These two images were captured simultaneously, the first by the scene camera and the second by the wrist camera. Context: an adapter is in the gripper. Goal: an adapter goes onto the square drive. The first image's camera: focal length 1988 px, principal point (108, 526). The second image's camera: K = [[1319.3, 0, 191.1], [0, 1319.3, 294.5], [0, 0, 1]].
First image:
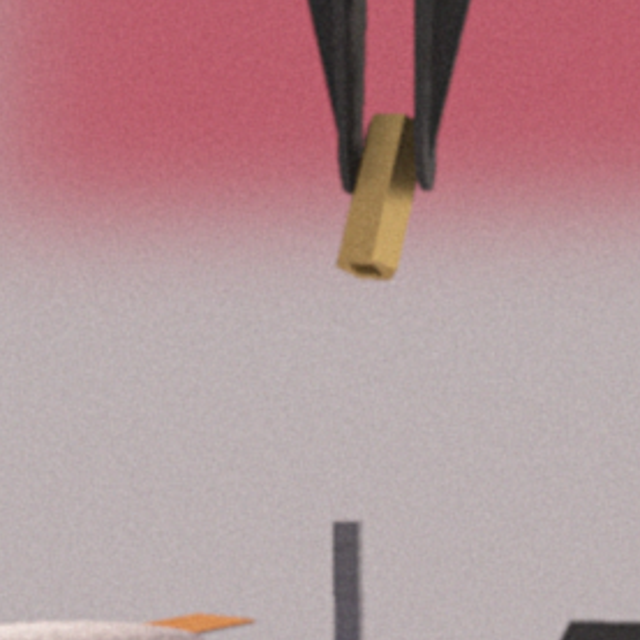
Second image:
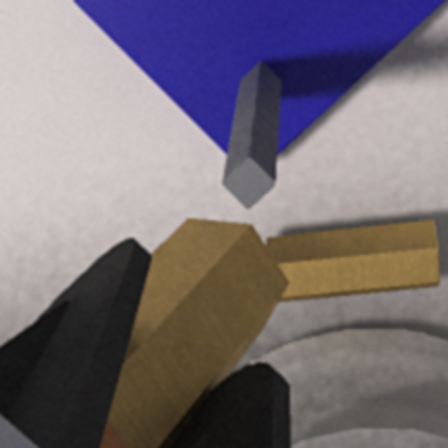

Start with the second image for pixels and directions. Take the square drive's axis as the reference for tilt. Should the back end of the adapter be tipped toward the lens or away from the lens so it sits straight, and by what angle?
Toward the lens, 11°

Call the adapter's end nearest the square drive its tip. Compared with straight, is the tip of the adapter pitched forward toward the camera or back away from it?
The tip is pitched forward toward the camera.

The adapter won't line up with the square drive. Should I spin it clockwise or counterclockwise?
Spin it 10° counterclockwise.

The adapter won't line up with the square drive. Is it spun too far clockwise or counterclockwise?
It's spun 10° too far clockwise.

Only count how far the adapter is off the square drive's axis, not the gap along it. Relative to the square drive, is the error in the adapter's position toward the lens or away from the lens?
Toward the lens

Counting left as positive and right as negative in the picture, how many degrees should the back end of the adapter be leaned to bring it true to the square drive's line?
-20°

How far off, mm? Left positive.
1.4 mm
